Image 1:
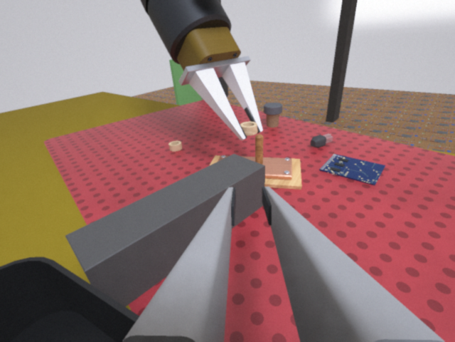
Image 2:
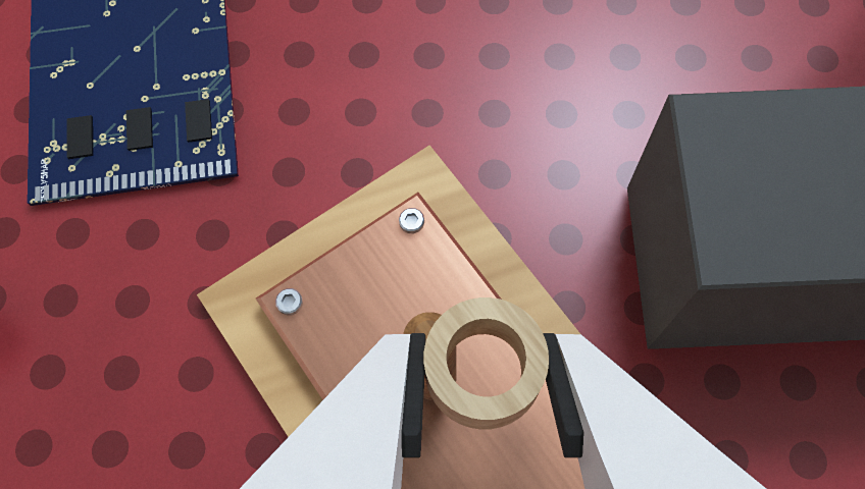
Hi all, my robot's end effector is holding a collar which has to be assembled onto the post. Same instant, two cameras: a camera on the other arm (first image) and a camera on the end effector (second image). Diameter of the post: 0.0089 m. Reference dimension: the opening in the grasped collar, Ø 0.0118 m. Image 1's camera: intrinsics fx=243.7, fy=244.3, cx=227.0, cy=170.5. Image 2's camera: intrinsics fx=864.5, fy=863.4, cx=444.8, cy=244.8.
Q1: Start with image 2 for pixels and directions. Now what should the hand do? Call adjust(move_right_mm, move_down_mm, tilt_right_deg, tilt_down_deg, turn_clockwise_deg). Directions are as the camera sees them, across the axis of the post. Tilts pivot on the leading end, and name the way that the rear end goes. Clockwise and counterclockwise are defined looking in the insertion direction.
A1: adjust(-8.7, -6.9, -1, 0, 0)
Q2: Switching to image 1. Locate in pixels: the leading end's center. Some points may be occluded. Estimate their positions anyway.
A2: (249, 132)
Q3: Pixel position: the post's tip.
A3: (259, 134)
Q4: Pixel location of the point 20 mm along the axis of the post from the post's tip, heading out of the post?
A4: (259, 117)
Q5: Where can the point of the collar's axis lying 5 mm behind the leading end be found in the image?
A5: (248, 128)
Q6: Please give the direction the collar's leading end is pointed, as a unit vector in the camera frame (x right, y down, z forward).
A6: [0.07, 0.86, 0.50]
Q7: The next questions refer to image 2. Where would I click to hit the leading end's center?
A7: (483, 370)
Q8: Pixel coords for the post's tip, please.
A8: (429, 334)
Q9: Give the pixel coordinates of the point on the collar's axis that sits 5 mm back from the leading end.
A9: (485, 363)
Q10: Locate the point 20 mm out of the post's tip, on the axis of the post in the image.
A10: (425, 298)
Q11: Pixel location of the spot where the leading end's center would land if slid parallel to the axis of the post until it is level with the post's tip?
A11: (483, 375)
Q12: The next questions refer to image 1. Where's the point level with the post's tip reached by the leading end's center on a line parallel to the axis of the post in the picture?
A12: (249, 135)
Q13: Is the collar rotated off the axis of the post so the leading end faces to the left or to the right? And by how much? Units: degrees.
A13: 0°
